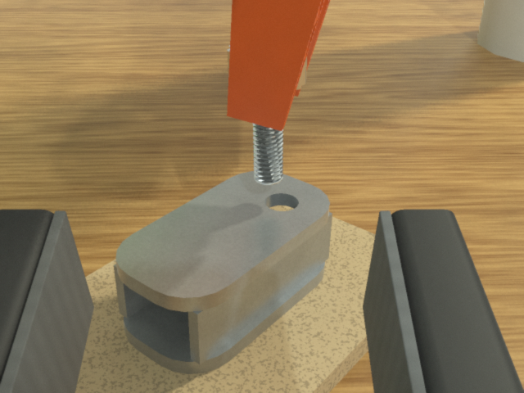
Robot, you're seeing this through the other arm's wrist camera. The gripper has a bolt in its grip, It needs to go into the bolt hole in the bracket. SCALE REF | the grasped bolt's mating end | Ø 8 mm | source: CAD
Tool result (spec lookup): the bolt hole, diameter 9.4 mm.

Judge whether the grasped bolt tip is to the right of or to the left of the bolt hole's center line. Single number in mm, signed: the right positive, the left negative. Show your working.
Bottom at (268, 178), bolt hole at (281, 202)
Gap along the axis ≈ 8.1 mm
Pushed straight in, it lands at (267, 203)
Its miss has a component of 13.8 px to the left
Scale that way ≈ 3.62 px/mm
Offset = 13.8 / 3.62 = 3.8 mm
Final answer: -3.8
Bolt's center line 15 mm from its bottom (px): (268, 128)
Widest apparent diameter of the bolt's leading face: 28 px
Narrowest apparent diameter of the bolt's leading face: 15 px
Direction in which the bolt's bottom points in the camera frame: [0.01, 0.84, 0.54]
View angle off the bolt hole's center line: 58°
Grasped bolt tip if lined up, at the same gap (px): (282, 176)
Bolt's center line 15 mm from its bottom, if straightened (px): (269, 127)
